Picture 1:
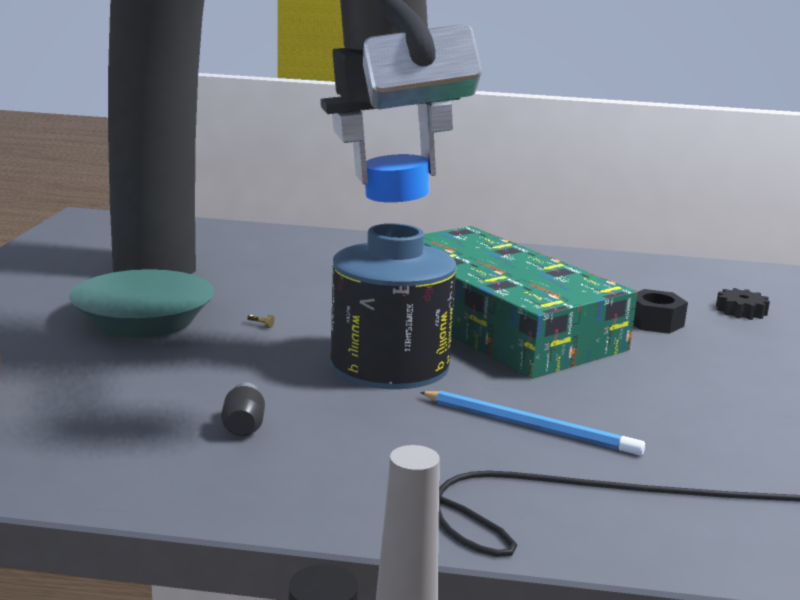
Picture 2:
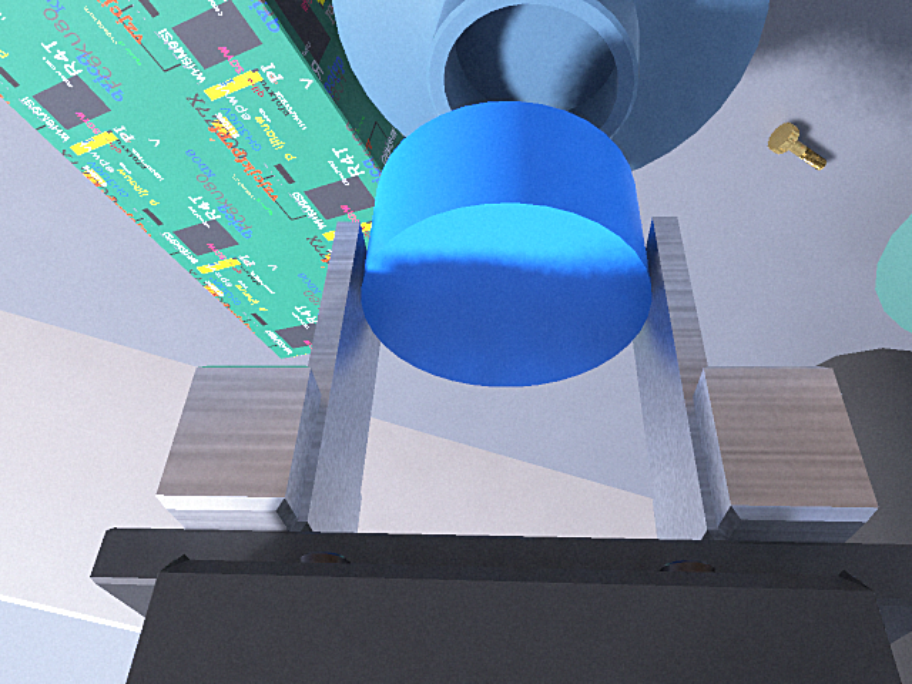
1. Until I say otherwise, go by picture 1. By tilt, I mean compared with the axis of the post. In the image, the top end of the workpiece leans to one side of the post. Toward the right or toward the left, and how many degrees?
Toward the left, 6°

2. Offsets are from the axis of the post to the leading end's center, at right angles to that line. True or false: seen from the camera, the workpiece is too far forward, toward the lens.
False
